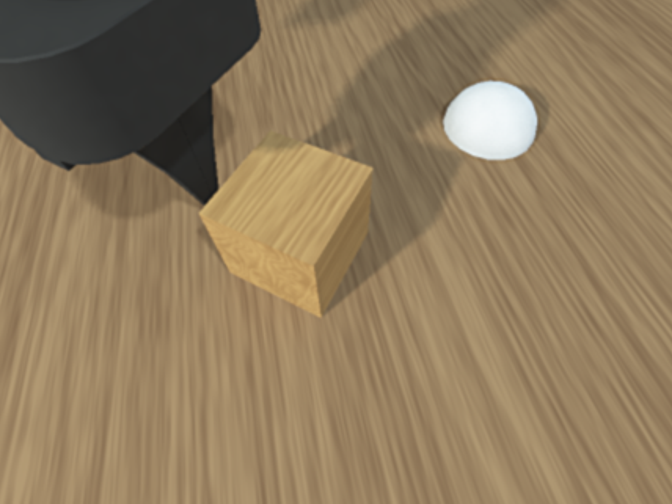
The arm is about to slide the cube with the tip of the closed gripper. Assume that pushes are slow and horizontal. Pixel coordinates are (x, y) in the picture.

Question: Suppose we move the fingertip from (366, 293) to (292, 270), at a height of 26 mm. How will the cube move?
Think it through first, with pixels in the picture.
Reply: In the picture, it goes mostly left.
The center of mass is at (295, 224).
The push's line passes below the center of mass.
Pushing left, below the center of mass, turns it clockwise.
Answer: It slides, and turns clockwise by about 15° (seen from above).
